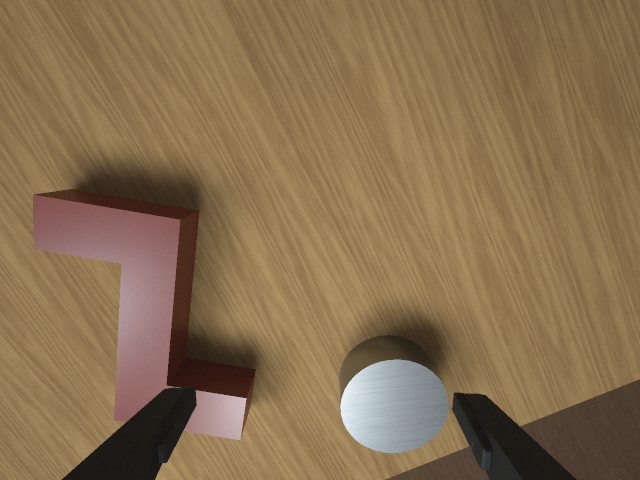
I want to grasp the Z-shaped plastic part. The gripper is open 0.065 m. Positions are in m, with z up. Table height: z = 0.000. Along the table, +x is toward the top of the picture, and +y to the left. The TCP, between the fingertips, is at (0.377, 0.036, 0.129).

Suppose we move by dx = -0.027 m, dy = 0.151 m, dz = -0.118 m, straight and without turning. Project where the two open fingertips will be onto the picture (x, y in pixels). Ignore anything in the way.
(13, 303) and (122, 305)

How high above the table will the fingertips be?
0.011 m

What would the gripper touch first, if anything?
The Z-shaped plastic part

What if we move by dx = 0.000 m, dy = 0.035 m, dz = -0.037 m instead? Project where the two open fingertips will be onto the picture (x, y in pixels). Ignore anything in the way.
(134, 327) and (318, 330)

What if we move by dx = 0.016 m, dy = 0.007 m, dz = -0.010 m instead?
(180, 321) and (419, 325)

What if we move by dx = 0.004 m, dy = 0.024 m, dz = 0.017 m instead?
(52, 432) and (363, 438)

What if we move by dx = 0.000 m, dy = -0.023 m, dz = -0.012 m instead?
(289, 368) and (517, 372)

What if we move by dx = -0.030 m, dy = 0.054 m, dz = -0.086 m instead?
(151, 337) and (281, 339)

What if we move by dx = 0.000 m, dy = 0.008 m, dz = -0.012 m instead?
(183, 369) and (411, 373)
